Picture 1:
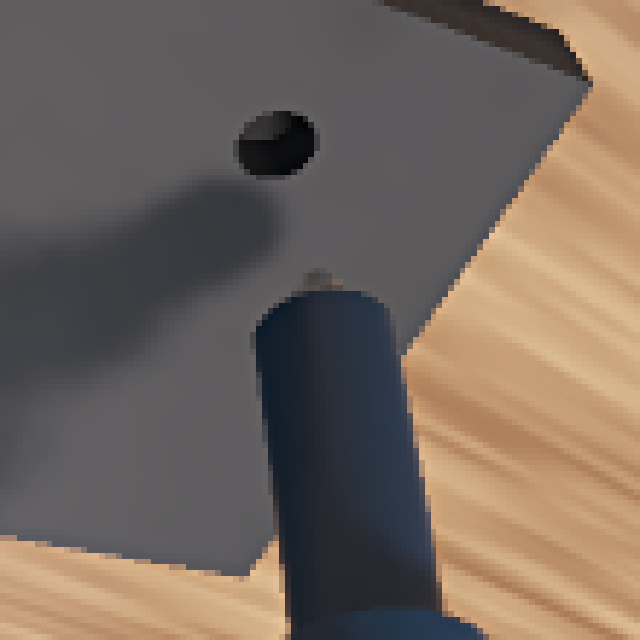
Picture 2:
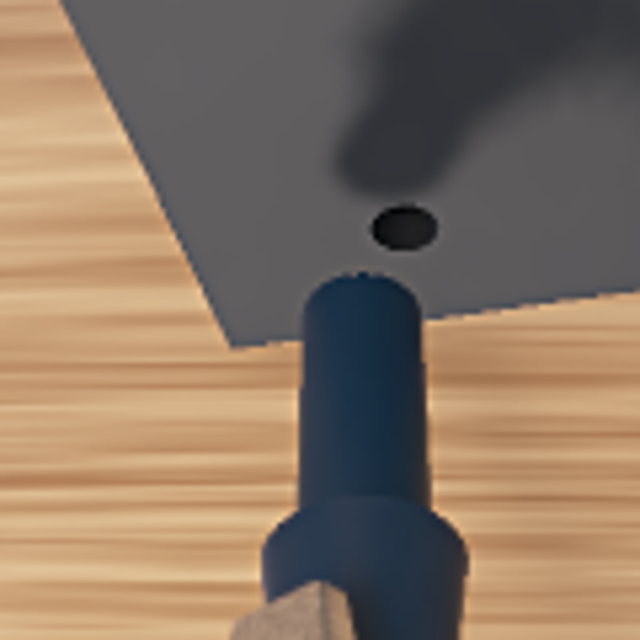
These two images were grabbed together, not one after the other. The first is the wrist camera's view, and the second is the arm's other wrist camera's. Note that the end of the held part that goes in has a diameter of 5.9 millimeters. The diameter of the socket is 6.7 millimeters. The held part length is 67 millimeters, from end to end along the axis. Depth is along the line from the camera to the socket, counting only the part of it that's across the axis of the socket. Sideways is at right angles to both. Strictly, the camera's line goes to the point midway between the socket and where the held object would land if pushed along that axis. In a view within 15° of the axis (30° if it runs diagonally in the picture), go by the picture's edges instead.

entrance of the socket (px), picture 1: (276, 145)
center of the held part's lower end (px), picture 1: (316, 282)
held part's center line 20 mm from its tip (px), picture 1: (348, 494)
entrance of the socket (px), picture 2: (404, 228)
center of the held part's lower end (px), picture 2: (361, 281)
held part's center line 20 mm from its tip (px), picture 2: (363, 435)
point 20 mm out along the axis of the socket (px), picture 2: (413, 392)
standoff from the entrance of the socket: 10 mm
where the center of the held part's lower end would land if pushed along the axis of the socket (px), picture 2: (358, 200)
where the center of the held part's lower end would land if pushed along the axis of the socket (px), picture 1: (287, 202)

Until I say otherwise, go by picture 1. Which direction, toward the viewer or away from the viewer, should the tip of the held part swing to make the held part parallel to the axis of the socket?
away

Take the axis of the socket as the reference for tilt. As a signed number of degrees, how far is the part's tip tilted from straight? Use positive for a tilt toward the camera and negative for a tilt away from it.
+6°

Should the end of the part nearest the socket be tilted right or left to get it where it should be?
left

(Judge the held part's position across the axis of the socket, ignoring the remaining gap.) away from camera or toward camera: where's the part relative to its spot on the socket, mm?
away from camera, 6 mm

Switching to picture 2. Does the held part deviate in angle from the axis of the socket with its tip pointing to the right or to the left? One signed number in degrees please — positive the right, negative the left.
0

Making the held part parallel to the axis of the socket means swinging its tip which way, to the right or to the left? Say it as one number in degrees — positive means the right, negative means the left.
0
